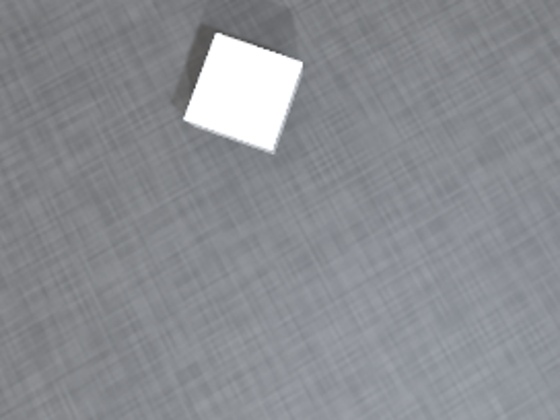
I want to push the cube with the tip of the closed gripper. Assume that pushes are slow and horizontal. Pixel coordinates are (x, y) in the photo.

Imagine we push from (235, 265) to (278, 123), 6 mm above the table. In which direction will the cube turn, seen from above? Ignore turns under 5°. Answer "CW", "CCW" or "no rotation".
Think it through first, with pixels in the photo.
In the photo, it goes mostly up.
The center of mass is at (246, 96).
The push's line passes right of the center of mass.
Pushing up, right of the center of mass, turns it counterclockwise.
Answer: CCW
